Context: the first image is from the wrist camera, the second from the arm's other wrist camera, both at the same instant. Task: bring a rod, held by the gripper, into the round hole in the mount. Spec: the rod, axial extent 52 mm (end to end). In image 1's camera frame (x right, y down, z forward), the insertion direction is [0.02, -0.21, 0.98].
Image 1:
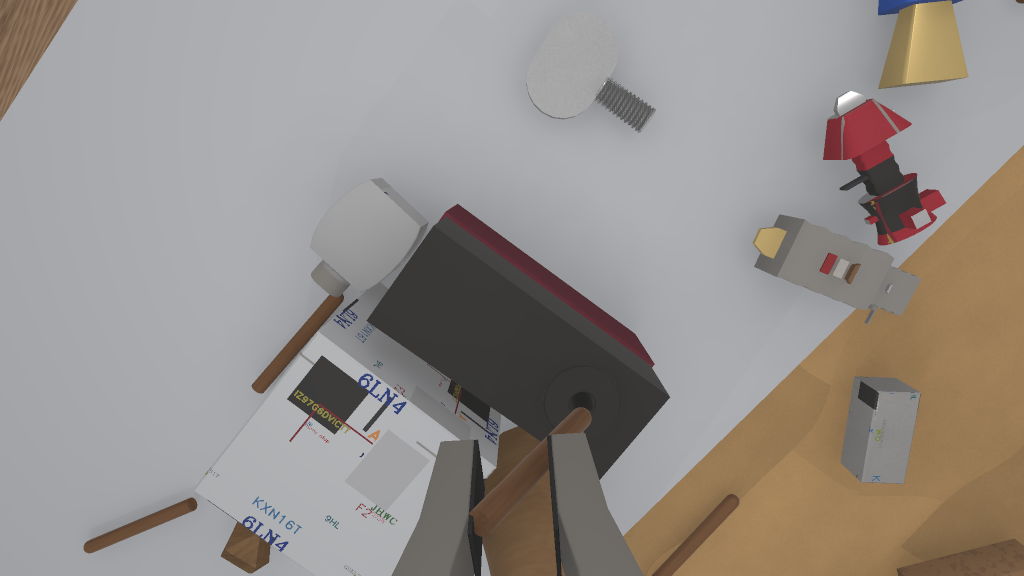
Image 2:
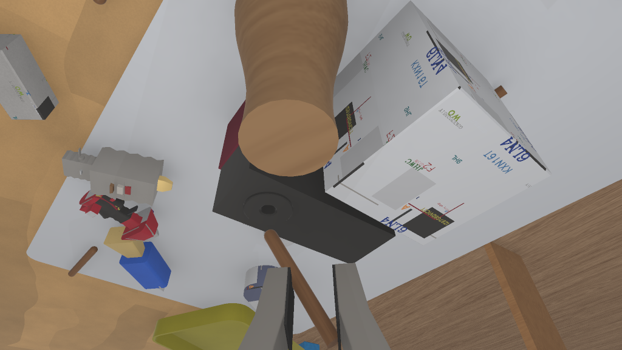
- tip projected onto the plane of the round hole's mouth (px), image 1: (581, 399)
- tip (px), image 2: (268, 231)
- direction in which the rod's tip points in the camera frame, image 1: [0.49, -0.22, 0.85]
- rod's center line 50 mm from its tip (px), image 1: (484, 518)
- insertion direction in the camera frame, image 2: [-0.03, -0.72, 0.70]
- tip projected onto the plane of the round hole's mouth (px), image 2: (269, 212)
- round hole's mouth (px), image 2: (268, 210)
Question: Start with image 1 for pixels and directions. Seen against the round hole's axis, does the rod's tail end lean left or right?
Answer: left
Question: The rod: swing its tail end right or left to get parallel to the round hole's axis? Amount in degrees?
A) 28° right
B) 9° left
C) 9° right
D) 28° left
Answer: A
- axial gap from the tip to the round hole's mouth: 0.0098 m
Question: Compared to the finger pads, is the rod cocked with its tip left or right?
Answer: right
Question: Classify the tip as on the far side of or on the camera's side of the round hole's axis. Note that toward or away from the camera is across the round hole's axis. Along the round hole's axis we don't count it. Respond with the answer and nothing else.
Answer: camera's side
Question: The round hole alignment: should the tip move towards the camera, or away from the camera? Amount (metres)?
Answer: away, 0.0014 m
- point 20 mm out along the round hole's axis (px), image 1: (590, 436)
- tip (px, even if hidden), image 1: (584, 414)
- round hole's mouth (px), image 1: (582, 403)
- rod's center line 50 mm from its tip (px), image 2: (331, 338)
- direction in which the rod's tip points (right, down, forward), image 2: [-0.49, -0.60, 0.63]
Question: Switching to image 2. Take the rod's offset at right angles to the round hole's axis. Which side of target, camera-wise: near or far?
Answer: Far.
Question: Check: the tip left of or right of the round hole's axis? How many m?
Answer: right, 0.0005 m
